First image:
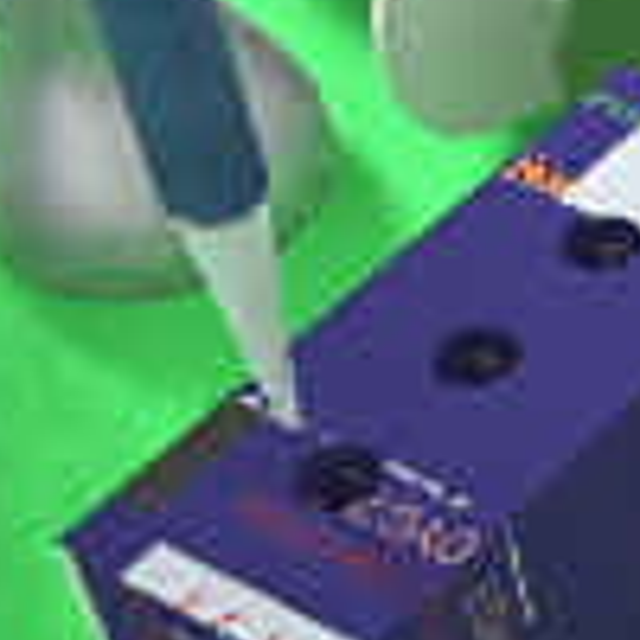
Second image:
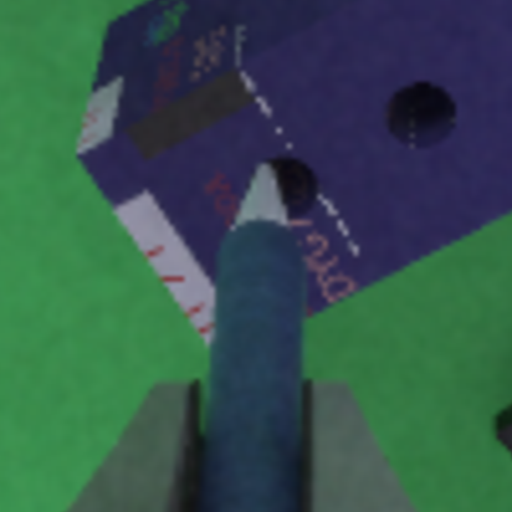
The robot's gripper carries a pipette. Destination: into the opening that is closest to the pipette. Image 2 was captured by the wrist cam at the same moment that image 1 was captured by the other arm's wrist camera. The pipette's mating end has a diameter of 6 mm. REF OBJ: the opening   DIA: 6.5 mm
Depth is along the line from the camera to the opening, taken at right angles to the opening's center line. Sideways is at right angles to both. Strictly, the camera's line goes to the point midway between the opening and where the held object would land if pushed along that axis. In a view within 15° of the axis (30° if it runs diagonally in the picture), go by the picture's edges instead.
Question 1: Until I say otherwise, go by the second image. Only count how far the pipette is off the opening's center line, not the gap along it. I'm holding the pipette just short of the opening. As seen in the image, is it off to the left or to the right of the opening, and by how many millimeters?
To the left, 2 mm

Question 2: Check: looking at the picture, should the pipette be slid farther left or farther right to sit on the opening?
Farther right

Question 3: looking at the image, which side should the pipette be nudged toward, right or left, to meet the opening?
right

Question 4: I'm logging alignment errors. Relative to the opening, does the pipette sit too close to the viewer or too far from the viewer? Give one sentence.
It sits too close to the viewer.

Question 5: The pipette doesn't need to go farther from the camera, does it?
Yes, it does.

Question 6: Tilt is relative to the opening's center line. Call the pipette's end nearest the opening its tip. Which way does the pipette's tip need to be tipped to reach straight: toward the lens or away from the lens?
Toward the lens, by 2°.
